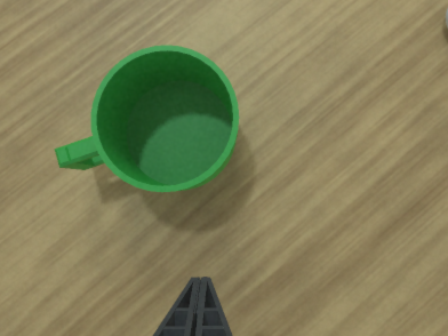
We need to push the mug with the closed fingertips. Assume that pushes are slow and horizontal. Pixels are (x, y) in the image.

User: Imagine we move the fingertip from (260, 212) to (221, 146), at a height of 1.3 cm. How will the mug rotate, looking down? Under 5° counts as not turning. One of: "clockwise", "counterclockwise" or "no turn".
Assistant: counterclockwise
